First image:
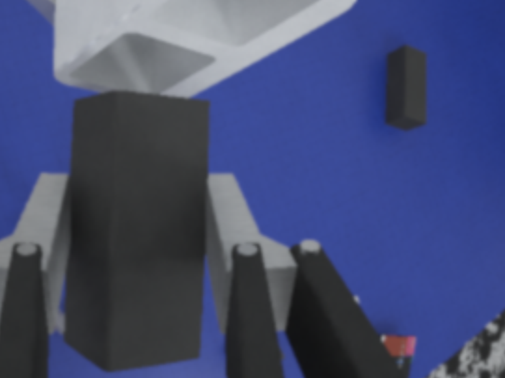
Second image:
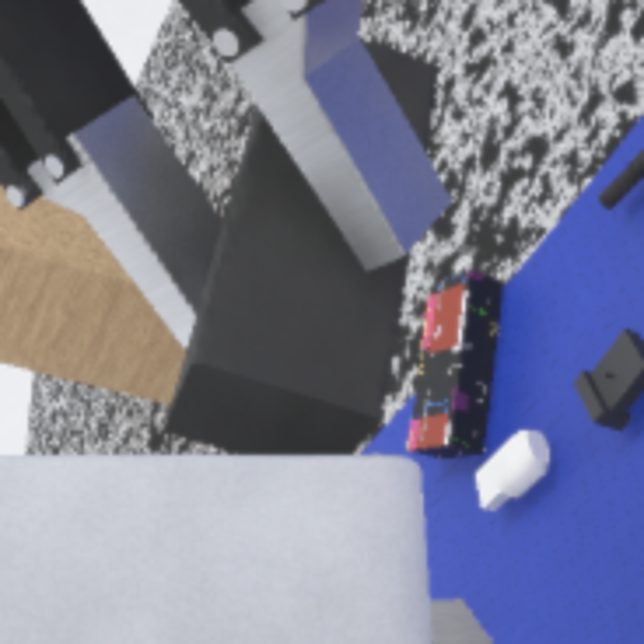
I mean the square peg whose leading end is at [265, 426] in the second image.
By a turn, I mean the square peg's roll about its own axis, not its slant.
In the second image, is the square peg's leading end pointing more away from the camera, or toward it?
toward
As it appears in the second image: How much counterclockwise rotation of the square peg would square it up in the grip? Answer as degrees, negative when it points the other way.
-29
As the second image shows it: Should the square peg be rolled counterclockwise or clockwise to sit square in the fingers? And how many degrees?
clockwise, 29°
